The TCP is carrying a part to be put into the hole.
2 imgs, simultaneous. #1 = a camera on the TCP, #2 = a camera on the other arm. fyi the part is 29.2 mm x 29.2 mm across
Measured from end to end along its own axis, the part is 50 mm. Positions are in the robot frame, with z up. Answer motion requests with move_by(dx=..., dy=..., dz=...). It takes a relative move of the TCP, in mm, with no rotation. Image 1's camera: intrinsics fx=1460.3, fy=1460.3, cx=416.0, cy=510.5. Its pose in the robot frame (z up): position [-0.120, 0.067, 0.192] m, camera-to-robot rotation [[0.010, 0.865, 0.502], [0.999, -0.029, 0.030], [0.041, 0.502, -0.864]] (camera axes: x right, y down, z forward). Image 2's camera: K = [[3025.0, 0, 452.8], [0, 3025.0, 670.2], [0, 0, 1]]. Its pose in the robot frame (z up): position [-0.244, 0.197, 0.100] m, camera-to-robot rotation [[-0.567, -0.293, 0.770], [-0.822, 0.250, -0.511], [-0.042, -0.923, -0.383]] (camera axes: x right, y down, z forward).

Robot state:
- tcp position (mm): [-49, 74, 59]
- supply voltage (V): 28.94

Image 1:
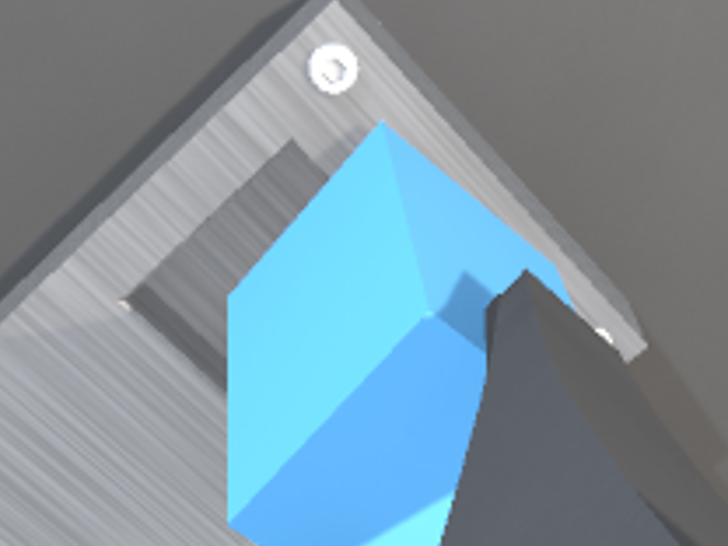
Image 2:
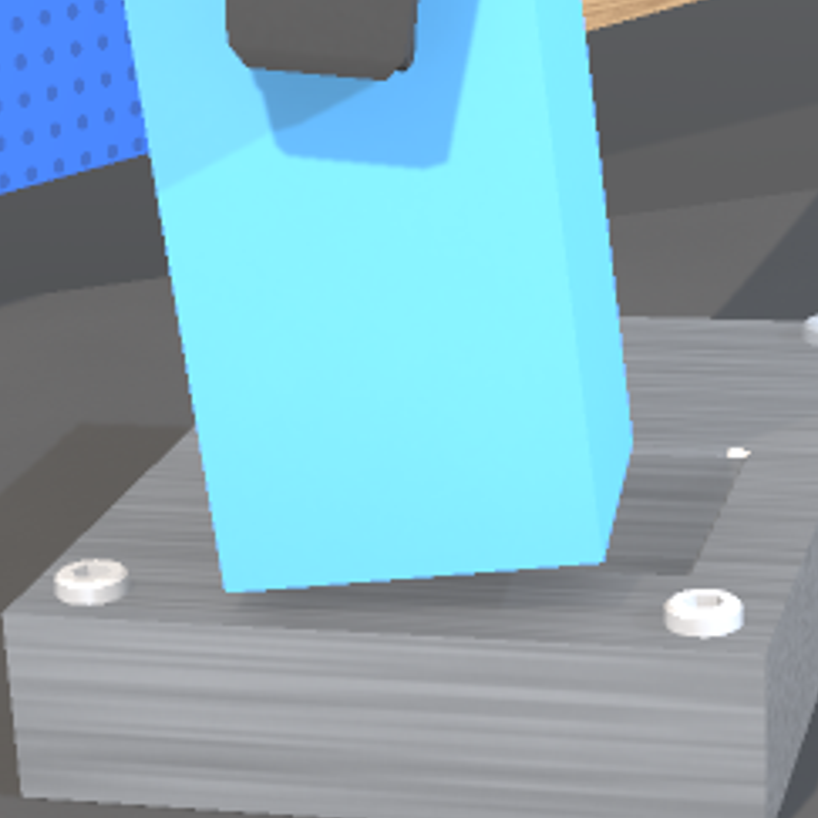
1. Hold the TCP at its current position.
move_by(dx=0, dy=0, dz=0)

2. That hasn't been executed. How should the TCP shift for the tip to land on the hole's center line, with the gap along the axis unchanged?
move_by(dx=5, dy=-13, dz=0)
